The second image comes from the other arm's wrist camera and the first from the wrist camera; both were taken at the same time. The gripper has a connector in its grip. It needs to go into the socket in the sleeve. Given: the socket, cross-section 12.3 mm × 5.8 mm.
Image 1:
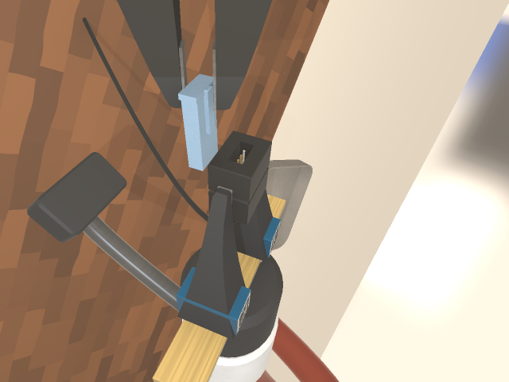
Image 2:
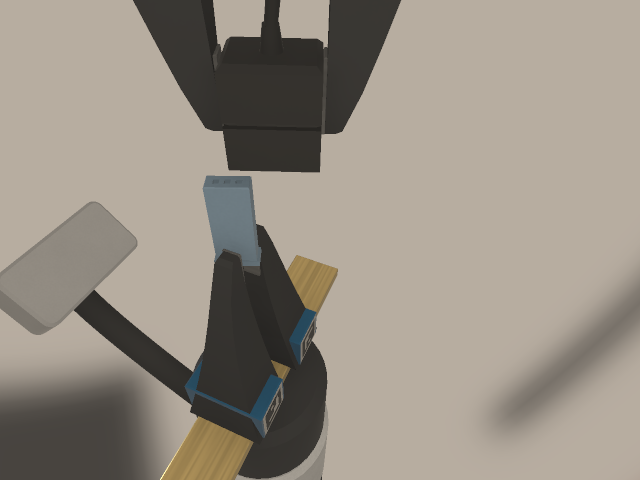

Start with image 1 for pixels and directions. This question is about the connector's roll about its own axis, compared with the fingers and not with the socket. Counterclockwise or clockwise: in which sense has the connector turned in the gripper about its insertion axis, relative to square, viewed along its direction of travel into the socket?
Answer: Clockwise
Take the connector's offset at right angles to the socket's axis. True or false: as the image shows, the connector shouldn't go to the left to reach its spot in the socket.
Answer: True
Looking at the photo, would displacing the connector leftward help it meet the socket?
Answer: No
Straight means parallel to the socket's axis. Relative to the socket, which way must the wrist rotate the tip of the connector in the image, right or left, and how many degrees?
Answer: Left, 2 degrees
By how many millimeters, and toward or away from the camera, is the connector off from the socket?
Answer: 7.3 mm toward the camera.
